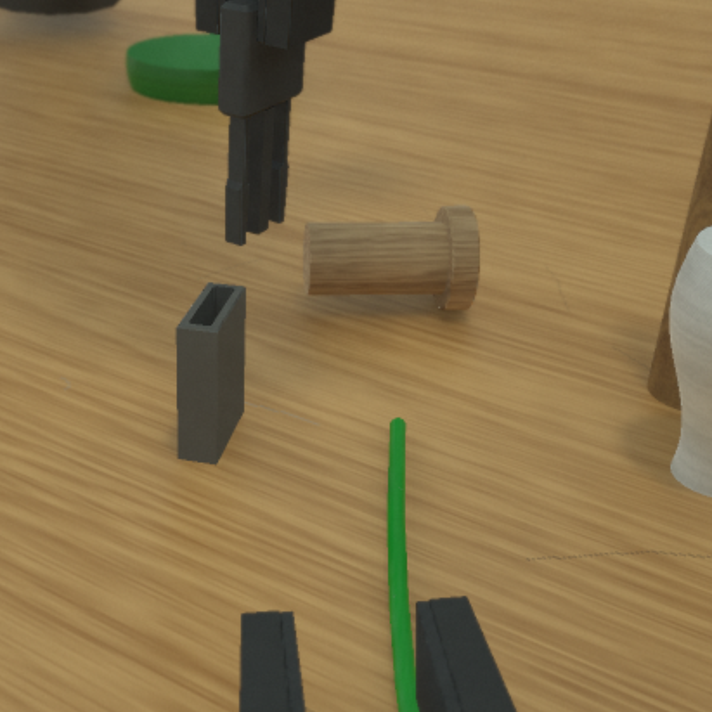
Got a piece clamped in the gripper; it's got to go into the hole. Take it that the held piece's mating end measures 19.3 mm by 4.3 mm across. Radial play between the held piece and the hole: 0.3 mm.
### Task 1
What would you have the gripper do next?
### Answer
Swing the piece's back end 2° further from the camera, pivoting on its tip. Turn it 20° anticlockwise, as seen from its back end. Shift the piece 9.1 mm to the left and 13.5 mm nearer to the camera. Then slide it straight in.
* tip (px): (255, 231)
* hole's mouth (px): (212, 305)
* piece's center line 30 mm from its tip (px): (261, 95)
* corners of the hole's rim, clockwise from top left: (213, 285), (235, 288), (210, 326), (187, 323)
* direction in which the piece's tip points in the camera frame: [-0.03, 0.86, 0.51]
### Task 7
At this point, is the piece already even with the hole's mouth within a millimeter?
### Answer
no
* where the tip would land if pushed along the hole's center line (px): (254, 280)
